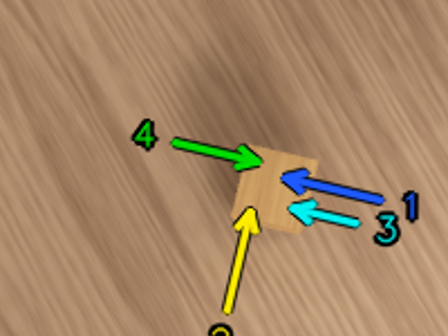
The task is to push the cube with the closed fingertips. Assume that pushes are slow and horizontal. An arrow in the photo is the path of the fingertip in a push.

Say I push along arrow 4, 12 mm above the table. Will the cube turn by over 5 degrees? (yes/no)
yes
